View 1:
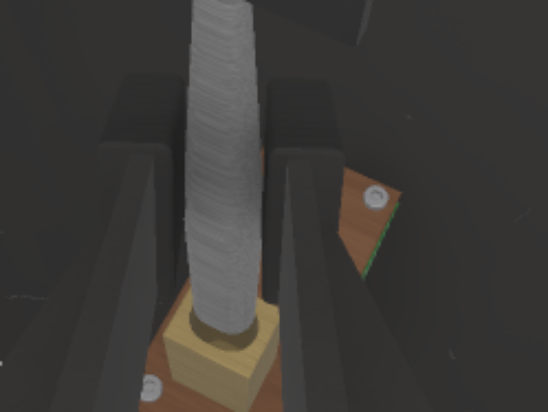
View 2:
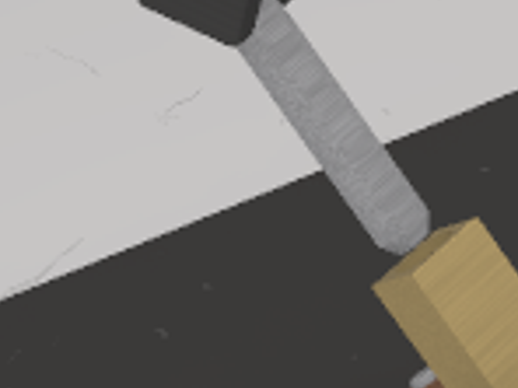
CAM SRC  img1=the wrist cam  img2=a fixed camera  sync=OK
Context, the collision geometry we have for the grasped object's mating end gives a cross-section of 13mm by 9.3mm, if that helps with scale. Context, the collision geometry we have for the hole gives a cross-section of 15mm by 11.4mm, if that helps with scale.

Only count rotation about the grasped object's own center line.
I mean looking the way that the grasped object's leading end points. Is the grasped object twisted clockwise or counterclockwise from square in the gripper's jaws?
Clockwise
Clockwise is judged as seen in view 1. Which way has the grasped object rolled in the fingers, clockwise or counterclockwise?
Clockwise
